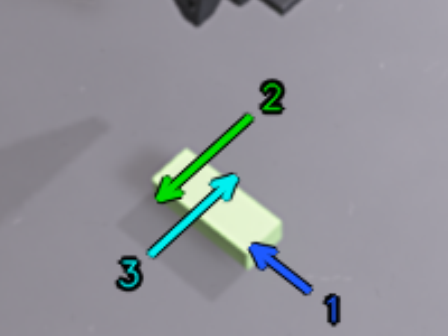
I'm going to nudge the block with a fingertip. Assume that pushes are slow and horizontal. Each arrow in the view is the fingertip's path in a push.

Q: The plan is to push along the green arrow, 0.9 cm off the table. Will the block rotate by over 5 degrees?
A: Yes.
